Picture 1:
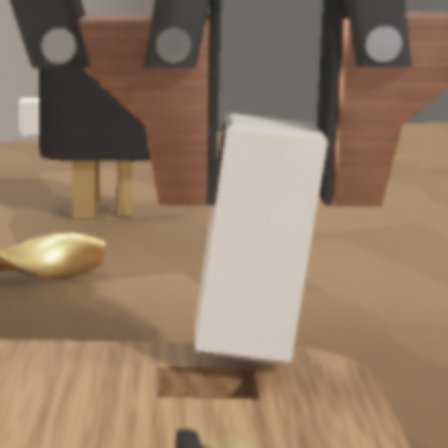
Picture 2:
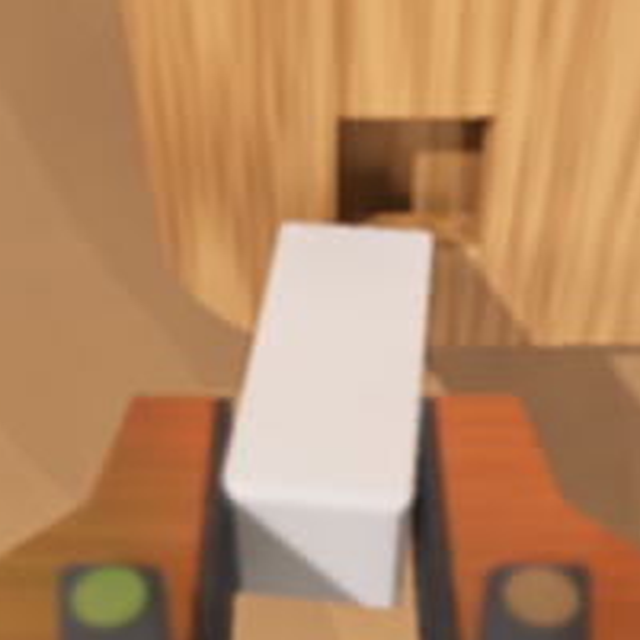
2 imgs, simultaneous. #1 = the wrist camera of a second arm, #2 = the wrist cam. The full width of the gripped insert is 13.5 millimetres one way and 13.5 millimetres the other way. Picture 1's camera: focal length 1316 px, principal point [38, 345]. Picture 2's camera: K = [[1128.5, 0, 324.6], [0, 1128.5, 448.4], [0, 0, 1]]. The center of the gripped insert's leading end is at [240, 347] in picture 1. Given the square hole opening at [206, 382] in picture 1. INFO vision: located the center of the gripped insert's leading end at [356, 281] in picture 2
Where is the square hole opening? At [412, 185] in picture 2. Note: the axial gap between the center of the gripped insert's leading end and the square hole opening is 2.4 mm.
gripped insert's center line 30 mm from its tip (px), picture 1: [271, 144]
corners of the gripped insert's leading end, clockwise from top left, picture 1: [199, 332], [278, 341], [284, 364], [200, 354]
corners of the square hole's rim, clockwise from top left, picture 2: [336, 117], [496, 115], [481, 247], [336, 248]
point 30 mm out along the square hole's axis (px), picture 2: [434, 417]
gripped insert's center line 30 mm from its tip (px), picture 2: [320, 524]
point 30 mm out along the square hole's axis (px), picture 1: [212, 171]
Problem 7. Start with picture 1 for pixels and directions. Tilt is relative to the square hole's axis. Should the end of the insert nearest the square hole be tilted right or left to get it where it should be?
right
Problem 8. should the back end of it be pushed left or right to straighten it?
left
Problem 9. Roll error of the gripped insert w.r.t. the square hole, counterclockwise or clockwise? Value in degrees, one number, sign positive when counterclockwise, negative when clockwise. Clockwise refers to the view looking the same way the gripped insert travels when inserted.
0
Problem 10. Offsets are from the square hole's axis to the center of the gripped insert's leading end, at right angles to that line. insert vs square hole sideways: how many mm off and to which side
4.6 mm, right
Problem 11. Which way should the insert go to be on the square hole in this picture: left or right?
left
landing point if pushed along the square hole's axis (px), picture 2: [355, 266]
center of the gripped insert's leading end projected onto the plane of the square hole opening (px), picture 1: [239, 363]
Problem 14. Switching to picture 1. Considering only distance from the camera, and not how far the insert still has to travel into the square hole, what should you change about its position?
Move it closer to the camera
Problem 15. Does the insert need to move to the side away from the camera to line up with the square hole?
No
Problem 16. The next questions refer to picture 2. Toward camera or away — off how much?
8.7 mm away from the camera.
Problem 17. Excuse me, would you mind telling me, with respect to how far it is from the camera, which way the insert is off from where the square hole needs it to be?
Too far from the camera
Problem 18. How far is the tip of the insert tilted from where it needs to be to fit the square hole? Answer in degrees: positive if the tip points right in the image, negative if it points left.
+6°
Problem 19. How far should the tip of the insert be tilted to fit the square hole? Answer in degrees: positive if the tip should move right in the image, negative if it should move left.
-6°
